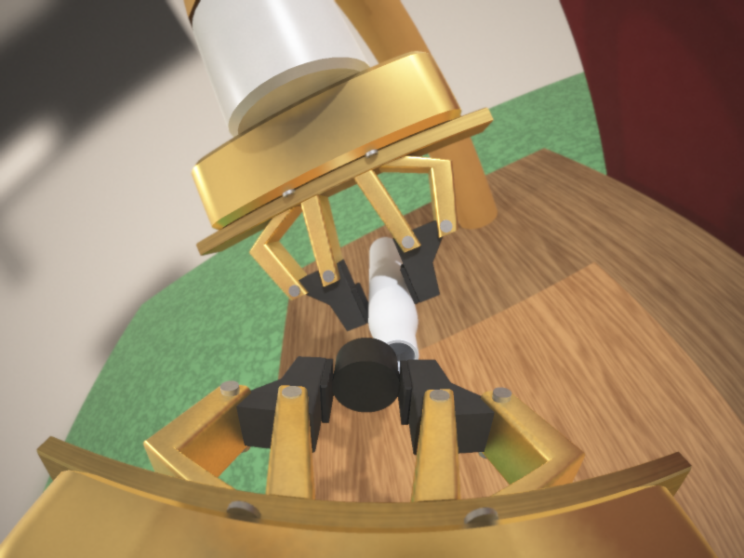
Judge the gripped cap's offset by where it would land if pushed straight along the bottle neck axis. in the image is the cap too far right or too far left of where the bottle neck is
too far left

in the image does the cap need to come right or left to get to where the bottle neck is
right

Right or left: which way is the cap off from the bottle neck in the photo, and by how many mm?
Left, 9 mm
